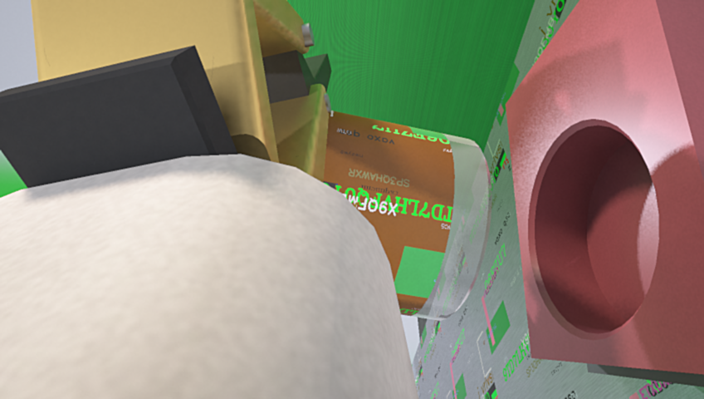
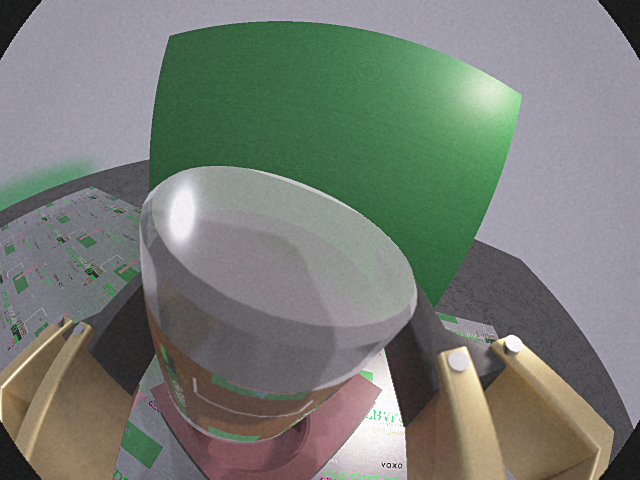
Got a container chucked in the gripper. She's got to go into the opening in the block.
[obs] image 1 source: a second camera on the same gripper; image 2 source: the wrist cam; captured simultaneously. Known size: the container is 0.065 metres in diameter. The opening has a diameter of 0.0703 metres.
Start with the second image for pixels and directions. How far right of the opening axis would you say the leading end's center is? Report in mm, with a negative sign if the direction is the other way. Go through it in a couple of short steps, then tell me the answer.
Leading end at (236, 377), opening at (248, 414)
Gap along the axis ≈ 41.8 mm
Pushed straight in, it lands at (239, 406)
Its miss has a component of 7.9 px left
Scale that way ≈ 1.67 px/mm
Offset = 7.9 / 1.67 = 4.7 mm
Final answer: -4.7

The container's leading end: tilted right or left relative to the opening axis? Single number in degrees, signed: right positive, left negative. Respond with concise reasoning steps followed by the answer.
Leading end at (236, 377)
50 mm back along its center line: (259, 309)
If it were straight, that would be at (234, 302)
The difference has a component of 25.6 px right
At about 3.29 px/mm, that's 25.6 / 3.29 = 7.8 mm
Its tail end leans asin(7.8 / 50) = 9° that way, so its leading end points left
Final answer: -9

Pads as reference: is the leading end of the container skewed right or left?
left

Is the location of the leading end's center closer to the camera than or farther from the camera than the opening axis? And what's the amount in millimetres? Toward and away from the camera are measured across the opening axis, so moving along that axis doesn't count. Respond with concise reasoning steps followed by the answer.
The second image: leading end at (236, 377), opening at (248, 414)
The first image: leading end at (451, 229), opening at (576, 227)
Let g be the gap along the axis, d the offset away from the second image's camera, and s the offset to the right in the second image
s ≈ -4.7 mm
In the second image it looks 17.5 mm out along the axis: 0.3 g + 0.95 d + 0.05 s = 17.5
In the first image it looks 39.6 mm out along the axis: 0.86 g + 0.47 d - 0.17 s = 39.6
Solving: g = 42.2 mm, d = 5.3 mm
Final answer: farther, 5.3 mm
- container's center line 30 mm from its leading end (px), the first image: (371, 214)
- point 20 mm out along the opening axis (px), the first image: (519, 224)
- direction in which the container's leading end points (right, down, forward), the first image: [0.98, 0.18, 0.10]
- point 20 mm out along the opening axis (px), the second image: (247, 403)
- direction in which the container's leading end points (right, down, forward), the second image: [-0.39, 0.82, 0.42]
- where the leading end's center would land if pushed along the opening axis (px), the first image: (565, 234)

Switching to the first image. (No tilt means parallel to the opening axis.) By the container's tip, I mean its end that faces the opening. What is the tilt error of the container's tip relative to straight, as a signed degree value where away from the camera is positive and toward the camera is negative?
+5°

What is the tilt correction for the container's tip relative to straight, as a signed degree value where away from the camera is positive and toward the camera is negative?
-5°
